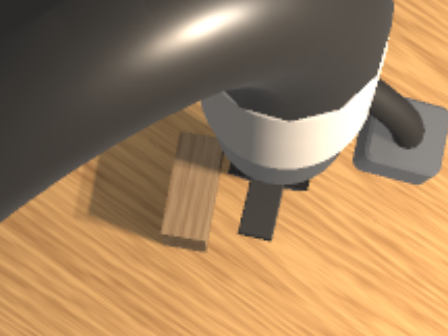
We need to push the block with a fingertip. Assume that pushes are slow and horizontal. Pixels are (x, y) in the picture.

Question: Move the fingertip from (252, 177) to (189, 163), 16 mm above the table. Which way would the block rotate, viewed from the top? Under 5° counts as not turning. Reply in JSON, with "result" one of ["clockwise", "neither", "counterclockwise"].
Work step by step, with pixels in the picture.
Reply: In the picture, it goes mostly left.
The center of mass is at (193, 192).
The push's line passes above the center of mass.
Pushing left, above the center of mass, turns it counterclockwise.
Answer: {"result": "counterclockwise"}
